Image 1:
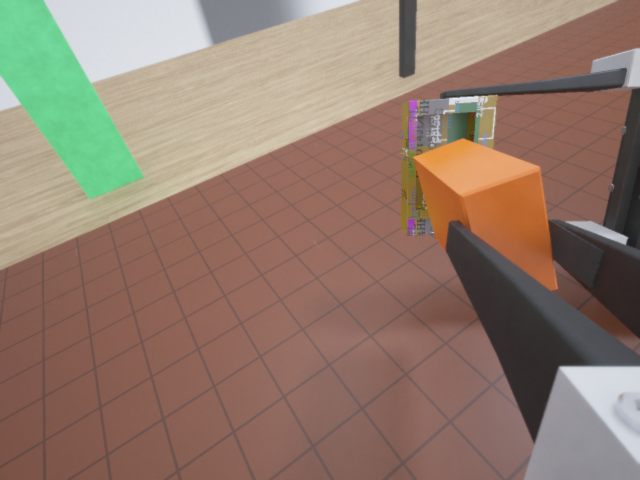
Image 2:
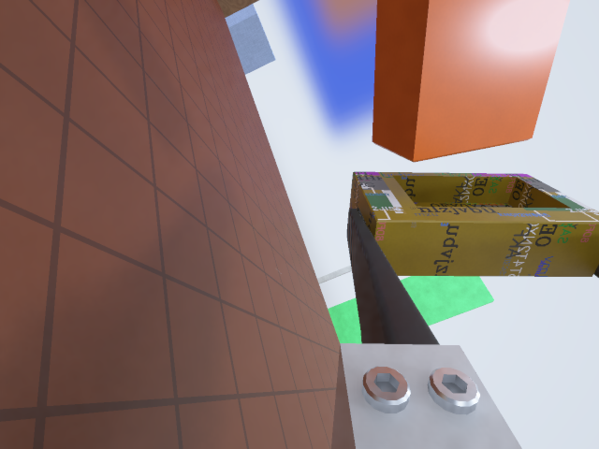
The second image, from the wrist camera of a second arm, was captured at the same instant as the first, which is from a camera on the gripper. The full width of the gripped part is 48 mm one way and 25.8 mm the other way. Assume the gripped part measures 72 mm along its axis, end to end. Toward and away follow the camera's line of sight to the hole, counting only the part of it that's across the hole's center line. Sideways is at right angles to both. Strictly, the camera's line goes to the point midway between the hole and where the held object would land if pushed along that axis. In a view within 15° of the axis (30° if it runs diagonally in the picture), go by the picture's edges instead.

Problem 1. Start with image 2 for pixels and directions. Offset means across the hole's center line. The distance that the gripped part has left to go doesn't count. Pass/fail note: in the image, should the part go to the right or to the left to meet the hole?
To the right
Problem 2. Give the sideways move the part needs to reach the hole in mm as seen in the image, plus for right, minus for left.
+12 mm
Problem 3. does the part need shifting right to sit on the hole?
yes
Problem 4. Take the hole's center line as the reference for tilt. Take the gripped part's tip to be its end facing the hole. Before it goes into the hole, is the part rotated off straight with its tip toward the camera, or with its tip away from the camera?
It's rotated with its tip away from the camera.
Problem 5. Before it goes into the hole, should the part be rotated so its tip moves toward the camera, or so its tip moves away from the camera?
It should be rotated so its tip moves toward the camera.
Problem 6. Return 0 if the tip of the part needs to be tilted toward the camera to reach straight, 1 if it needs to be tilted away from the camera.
0
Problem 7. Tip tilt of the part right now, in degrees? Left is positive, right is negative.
-4°
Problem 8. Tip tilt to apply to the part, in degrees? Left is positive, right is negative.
+4°
